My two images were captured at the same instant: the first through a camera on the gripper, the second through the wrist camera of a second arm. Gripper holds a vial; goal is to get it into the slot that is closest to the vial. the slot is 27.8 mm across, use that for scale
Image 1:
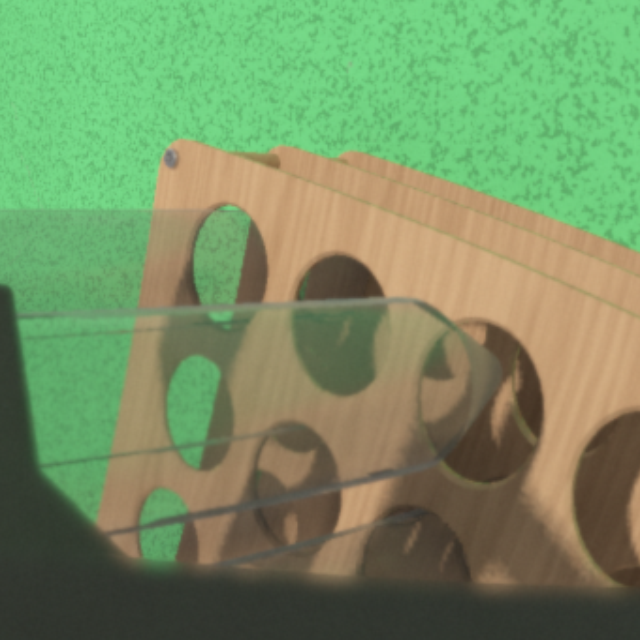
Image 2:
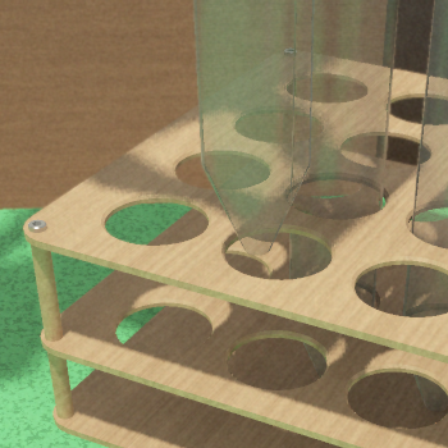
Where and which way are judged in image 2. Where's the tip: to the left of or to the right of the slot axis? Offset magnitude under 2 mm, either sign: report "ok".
left
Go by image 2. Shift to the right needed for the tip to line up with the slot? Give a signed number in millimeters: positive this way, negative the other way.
5.4
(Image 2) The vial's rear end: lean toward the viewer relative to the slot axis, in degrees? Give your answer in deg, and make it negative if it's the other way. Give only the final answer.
0.6
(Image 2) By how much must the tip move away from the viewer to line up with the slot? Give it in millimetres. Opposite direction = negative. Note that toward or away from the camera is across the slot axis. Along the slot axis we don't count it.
5.2
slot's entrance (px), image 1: (474, 403)
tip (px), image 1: (486, 372)
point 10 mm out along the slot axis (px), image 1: (441, 410)
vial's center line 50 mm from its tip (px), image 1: (278, 401)
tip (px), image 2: (257, 249)
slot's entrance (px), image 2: (278, 250)
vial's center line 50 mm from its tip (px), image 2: (254, 45)
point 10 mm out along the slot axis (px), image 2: (279, 215)
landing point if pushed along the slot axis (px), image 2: (257, 260)
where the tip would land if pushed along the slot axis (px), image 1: (496, 370)
